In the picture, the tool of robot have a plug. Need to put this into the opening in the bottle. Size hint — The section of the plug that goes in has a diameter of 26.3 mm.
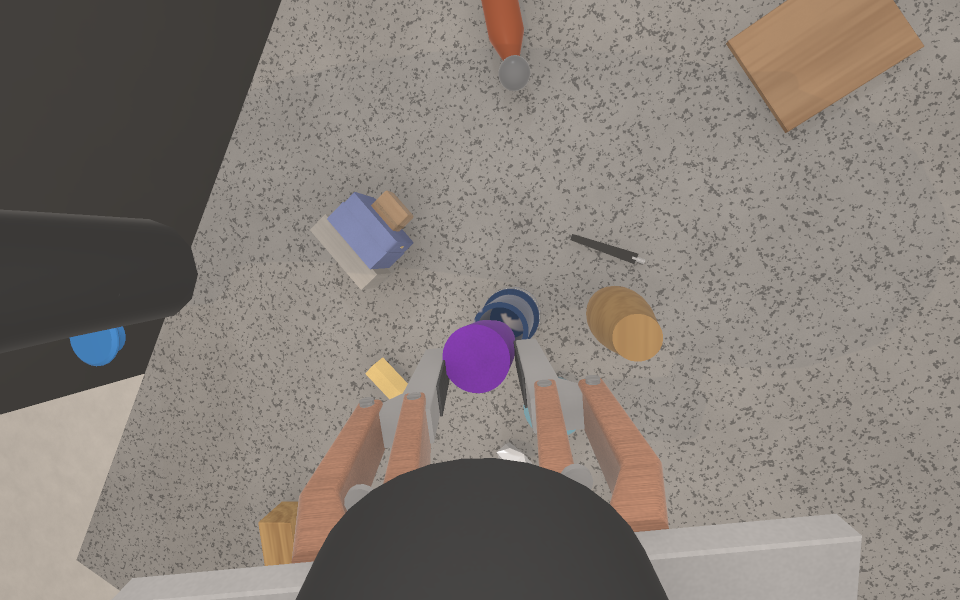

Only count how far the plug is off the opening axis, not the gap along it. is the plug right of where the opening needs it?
yes
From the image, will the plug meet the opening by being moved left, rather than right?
Yes
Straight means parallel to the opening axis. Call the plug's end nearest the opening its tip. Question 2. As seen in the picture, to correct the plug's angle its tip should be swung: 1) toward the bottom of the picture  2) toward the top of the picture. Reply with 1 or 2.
2
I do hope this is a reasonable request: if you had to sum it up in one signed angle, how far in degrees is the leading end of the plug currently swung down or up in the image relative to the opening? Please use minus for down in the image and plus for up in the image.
-2°
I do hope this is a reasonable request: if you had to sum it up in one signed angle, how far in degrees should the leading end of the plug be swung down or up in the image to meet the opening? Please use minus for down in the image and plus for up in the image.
+2°
